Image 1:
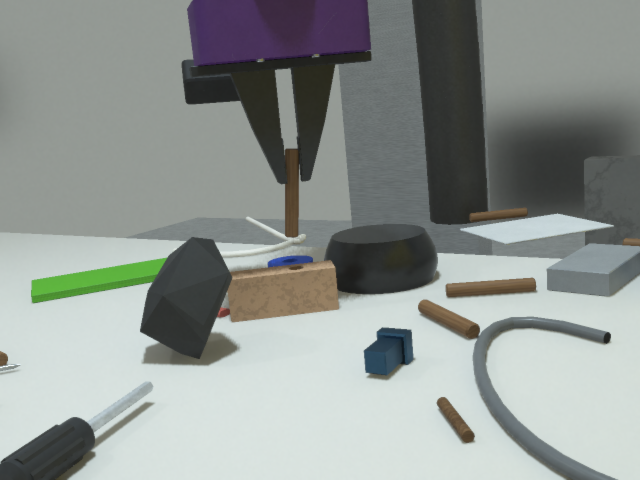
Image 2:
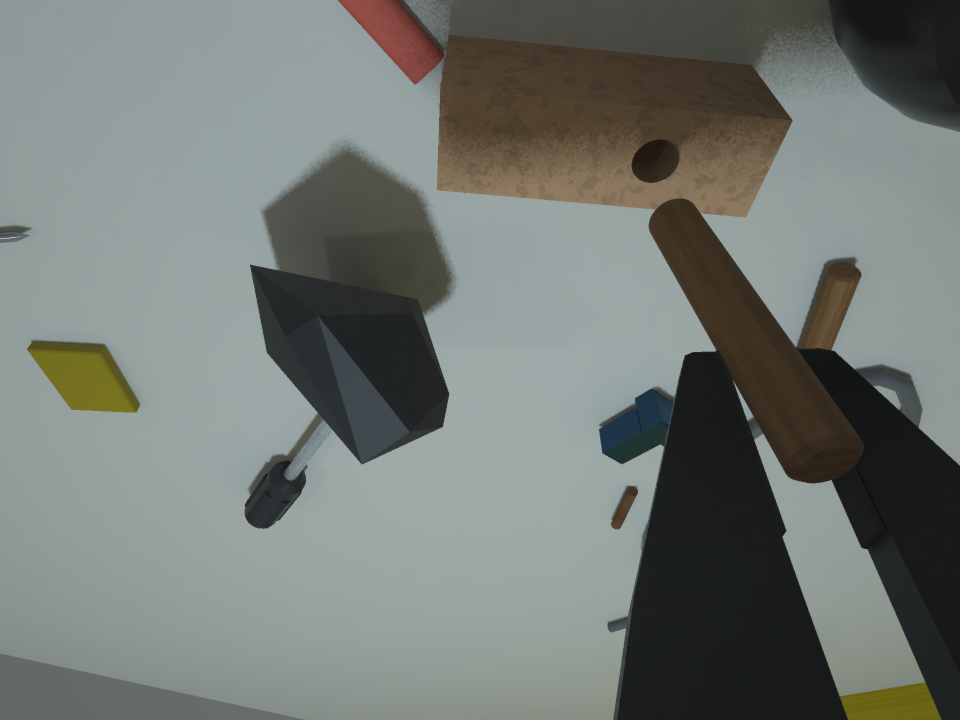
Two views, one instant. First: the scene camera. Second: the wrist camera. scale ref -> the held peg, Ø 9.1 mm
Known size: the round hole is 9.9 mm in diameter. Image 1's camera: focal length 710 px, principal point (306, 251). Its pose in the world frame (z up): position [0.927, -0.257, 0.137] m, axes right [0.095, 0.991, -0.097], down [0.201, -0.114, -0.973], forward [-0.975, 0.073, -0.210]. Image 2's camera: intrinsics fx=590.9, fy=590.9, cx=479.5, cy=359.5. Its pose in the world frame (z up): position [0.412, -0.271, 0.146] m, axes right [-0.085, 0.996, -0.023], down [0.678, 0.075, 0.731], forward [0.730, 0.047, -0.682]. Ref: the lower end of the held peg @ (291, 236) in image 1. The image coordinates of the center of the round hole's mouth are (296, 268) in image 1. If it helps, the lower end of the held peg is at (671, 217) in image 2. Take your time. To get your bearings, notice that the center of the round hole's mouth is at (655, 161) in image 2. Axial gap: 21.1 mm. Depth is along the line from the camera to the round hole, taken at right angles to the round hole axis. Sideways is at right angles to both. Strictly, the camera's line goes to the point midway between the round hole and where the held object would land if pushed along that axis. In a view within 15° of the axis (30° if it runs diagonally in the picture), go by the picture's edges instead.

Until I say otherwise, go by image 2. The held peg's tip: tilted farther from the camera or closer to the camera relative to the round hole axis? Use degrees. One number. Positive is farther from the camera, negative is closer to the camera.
0.0
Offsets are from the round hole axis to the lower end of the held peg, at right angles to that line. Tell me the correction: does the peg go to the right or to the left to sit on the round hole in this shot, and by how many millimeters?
To the right, 0.7 millimeters
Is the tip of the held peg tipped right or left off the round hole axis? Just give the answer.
Left
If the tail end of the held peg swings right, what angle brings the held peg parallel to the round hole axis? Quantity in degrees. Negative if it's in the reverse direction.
-7.4
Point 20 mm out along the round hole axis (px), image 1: (293, 238)
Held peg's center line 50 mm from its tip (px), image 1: (291, 159)
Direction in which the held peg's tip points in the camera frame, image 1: [0.00, 0.99, 0.13]
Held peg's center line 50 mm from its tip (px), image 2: (799, 419)
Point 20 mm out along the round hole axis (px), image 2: (674, 214)
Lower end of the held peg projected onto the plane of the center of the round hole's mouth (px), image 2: (651, 161)
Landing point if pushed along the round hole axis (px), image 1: (294, 268)
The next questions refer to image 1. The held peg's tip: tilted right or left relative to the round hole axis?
Left
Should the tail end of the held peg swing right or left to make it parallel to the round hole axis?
Left
